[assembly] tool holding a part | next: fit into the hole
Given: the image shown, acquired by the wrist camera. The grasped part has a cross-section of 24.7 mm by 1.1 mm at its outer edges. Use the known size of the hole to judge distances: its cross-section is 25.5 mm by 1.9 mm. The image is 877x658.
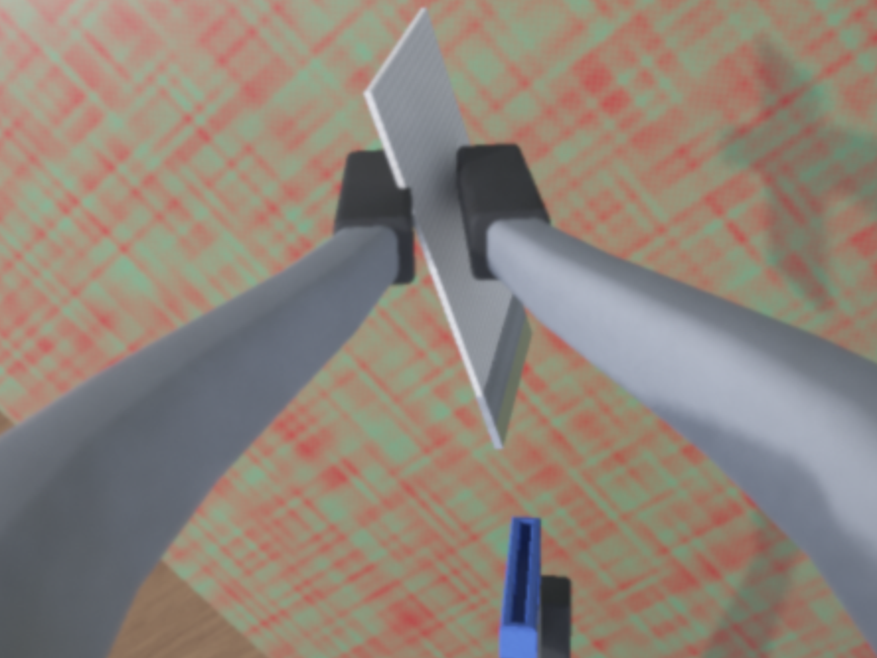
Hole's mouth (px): [522, 566]
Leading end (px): [515, 387]
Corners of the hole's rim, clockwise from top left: [520, 520], [532, 521], [525, 622], [511, 621]
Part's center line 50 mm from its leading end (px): [413, 91]
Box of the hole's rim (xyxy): [511, 520, 532, 622]
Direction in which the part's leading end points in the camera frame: [0.30, 0.82, 0.48]
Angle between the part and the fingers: 80.5°
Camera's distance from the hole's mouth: 15.5 cm
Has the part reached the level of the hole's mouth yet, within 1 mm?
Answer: No
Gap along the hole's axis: 27.8 mm
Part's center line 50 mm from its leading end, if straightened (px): [512, 49]
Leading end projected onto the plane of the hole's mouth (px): [516, 551]
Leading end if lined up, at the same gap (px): [521, 398]
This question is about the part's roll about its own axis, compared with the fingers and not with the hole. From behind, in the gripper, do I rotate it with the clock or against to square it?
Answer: against
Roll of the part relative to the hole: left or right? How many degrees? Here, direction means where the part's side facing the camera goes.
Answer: Left, 10.0°
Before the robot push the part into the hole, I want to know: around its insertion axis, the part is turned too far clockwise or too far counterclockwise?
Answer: Too far clockwise
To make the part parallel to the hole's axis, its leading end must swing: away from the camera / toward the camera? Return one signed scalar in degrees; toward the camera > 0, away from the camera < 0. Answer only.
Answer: 17.5
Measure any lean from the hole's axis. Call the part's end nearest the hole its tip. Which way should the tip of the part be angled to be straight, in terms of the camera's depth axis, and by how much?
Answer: Toward the camera, 17.5°
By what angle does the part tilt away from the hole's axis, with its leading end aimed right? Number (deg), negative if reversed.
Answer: 14.3
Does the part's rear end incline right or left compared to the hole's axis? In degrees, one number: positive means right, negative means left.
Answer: -14.3
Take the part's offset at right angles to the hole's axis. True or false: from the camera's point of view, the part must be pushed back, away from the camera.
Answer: False
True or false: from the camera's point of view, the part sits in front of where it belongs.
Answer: False
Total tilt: 22.5°
